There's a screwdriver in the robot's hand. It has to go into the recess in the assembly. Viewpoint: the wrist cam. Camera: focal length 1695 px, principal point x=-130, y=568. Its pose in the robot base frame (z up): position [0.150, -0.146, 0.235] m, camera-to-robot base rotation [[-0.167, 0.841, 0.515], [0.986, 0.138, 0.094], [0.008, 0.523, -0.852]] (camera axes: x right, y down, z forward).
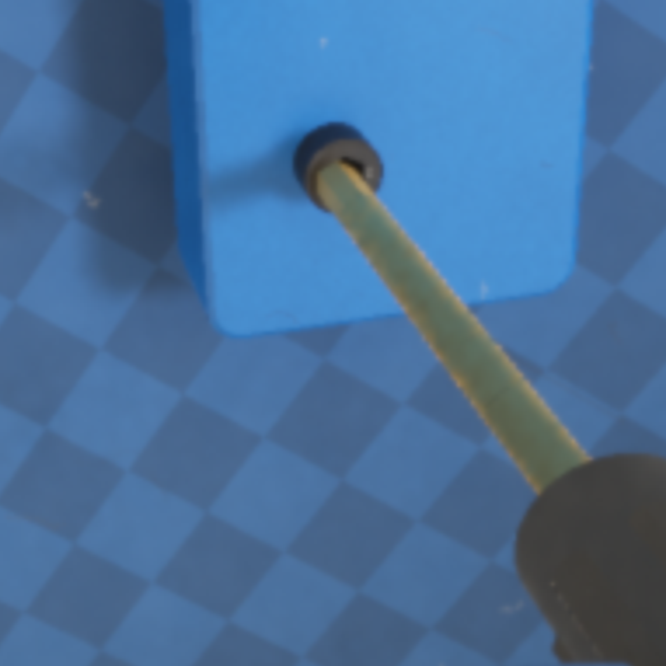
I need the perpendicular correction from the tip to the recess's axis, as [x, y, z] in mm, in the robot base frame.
[-0.3, 1.0, 0.0]

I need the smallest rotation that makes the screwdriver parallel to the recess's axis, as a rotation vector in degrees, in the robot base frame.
[1, 0, 0]

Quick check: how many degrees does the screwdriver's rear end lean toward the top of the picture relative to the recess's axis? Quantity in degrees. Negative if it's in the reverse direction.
0.1

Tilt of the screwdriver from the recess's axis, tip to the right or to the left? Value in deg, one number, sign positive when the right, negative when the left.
-0.6

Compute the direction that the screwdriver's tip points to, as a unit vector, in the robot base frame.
[0.00, -0.01, -1.00]
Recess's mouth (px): x=345, y=178
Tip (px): x=334, y=180
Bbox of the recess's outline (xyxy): [324, 157, 365, 199]
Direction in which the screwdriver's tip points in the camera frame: [-0.02, -0.52, 0.85]
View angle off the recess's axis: 24.2°
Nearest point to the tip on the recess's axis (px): x=345, y=178
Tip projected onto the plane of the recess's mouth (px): x=334, y=179
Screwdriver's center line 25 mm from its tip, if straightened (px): x=405, y=275
